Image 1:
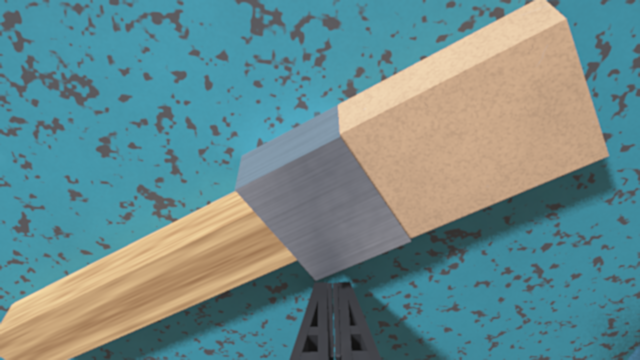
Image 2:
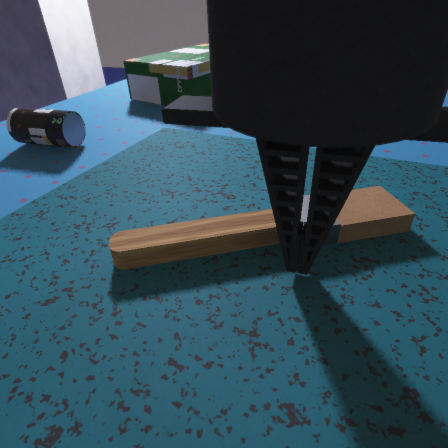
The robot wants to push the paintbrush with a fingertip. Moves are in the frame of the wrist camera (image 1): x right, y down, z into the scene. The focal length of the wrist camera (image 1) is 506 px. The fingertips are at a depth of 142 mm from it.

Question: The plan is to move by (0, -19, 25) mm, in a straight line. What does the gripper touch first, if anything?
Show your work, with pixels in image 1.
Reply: Path of the gripper's tip: (332, 294) to (330, 221)
Height above the table: 4 mm to -27 mm
After 4 mm, a finger hits the table at (336, 270).
Answer: The table
